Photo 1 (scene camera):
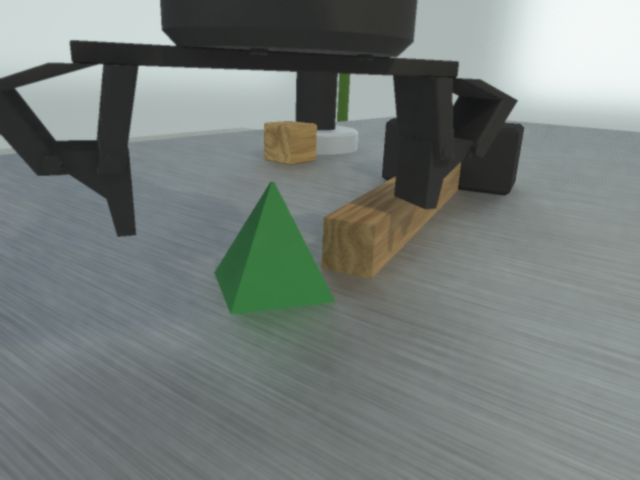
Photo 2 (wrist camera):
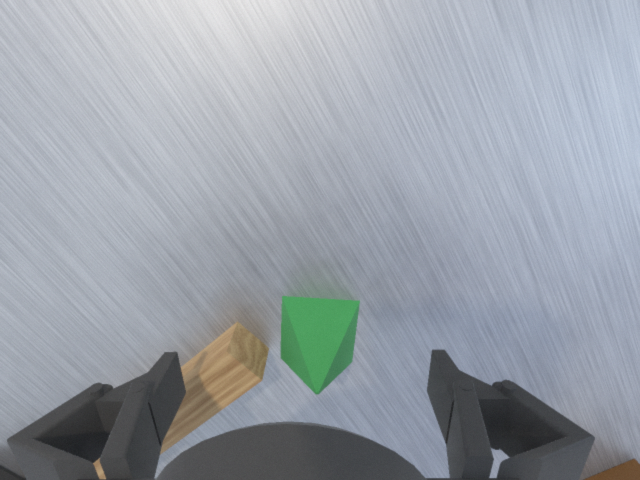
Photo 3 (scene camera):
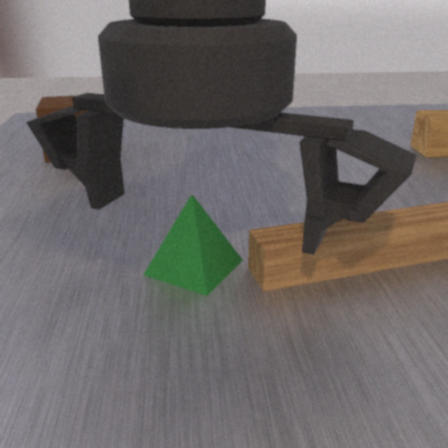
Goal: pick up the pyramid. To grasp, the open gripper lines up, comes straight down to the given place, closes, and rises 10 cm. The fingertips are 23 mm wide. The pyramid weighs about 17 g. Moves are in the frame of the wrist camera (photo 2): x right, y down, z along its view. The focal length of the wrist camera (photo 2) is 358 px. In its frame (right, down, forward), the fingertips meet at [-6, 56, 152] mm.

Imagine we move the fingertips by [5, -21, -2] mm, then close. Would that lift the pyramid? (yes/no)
no

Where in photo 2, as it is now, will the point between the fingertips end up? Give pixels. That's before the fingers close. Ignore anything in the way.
[315, 324]

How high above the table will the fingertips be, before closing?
22 mm
